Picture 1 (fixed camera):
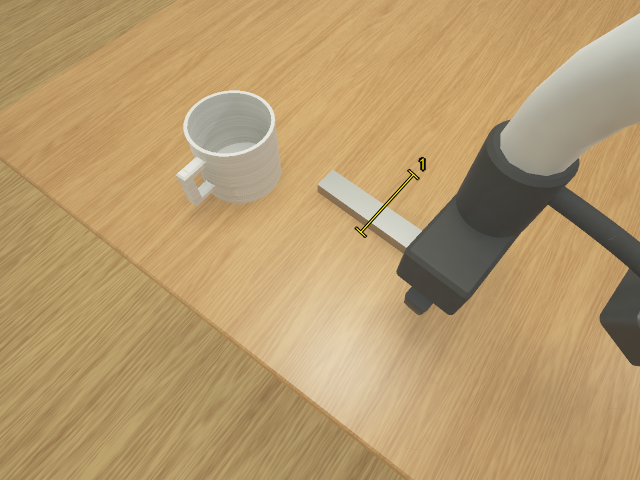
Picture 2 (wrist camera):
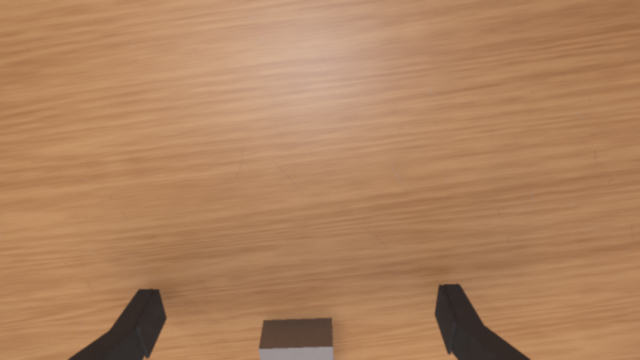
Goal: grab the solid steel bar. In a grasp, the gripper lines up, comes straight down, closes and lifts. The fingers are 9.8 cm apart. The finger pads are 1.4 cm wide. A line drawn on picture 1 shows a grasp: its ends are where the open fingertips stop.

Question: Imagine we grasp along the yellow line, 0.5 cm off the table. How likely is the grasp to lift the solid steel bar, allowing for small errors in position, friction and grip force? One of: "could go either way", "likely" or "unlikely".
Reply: likely

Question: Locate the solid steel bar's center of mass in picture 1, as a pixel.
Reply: (377, 217)
